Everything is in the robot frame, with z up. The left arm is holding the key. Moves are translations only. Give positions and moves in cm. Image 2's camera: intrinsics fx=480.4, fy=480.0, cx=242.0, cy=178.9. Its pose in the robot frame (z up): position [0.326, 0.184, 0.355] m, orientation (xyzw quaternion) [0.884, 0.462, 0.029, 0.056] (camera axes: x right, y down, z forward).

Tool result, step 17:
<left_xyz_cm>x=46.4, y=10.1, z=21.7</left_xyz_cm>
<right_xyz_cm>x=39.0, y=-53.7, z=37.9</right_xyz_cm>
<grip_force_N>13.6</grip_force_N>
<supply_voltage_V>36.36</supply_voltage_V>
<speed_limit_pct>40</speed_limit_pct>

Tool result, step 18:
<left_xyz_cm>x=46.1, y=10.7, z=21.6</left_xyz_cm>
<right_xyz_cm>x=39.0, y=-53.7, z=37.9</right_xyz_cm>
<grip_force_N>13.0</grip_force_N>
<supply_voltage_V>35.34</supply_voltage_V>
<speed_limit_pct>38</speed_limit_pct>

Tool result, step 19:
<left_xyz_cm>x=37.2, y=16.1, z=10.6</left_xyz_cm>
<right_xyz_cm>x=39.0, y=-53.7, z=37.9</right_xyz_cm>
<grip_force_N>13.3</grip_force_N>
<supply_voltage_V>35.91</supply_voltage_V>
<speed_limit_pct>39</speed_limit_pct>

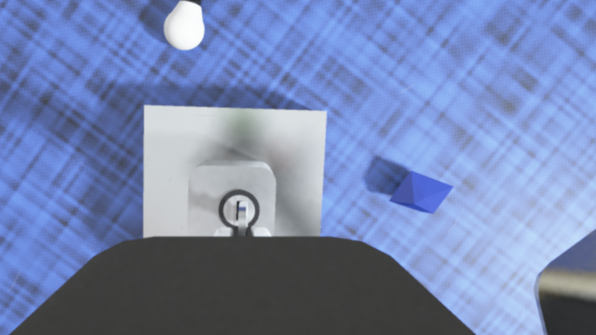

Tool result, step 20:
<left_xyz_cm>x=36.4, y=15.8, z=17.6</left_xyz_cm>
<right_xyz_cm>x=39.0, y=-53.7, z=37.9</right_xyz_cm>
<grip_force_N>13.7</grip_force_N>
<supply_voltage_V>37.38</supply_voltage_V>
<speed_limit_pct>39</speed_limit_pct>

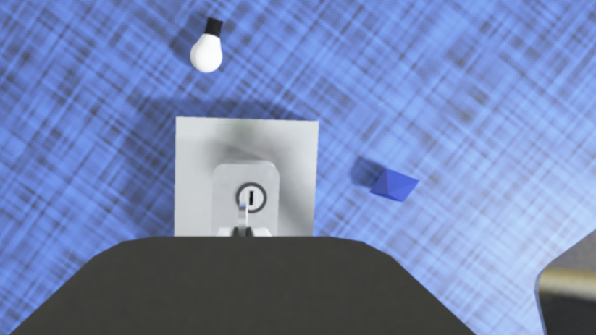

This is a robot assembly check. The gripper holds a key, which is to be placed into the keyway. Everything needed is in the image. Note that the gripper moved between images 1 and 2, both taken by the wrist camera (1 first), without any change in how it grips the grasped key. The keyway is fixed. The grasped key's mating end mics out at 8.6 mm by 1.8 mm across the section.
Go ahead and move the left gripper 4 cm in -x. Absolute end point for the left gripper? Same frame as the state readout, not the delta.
x=32.4, y=15.8, z=17.6
